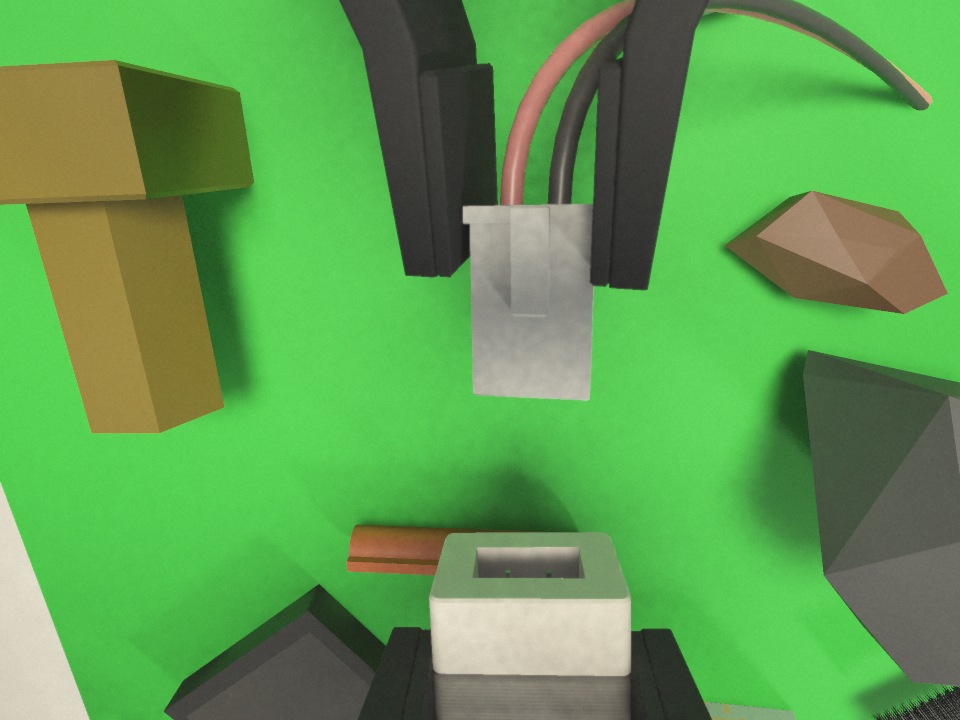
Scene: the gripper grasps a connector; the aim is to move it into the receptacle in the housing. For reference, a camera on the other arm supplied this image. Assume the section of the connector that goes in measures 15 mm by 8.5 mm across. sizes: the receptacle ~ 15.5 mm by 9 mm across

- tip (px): (533, 389)
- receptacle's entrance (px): (528, 561)
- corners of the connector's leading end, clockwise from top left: (485, 378), (590, 382), (589, 401), (473, 395)
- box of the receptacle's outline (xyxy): [472, 547, 585, 578]
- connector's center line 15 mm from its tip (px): (534, 277)
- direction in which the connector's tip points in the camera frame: [0.02, 0.97, 0.24]
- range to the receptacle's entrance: 9.0 cm
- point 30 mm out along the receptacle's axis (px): (522, 358)
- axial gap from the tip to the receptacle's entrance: 26.1 mm
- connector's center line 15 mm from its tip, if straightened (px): (531, 277)
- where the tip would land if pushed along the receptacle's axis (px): (538, 568)
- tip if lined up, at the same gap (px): (523, 386)
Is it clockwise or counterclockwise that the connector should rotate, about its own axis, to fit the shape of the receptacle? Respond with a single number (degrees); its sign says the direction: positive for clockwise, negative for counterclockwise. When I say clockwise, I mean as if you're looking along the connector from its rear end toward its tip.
-8
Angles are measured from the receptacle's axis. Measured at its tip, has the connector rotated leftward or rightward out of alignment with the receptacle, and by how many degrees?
Leftward, 2°
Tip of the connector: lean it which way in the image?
Right
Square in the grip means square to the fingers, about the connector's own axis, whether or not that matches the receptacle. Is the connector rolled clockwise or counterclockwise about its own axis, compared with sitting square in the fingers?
counterclockwise
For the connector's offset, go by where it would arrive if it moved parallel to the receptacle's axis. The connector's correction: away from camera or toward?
Away from the camera.
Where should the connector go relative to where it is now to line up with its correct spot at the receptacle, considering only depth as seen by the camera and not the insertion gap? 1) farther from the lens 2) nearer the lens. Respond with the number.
1
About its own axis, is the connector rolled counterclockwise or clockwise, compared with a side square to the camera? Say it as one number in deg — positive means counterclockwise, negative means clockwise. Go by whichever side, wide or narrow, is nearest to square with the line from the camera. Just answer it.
-6
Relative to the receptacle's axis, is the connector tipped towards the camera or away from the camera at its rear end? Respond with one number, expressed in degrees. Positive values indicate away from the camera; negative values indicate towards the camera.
-5
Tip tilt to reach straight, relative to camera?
5° toward the camera.
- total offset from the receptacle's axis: 2.5 mm
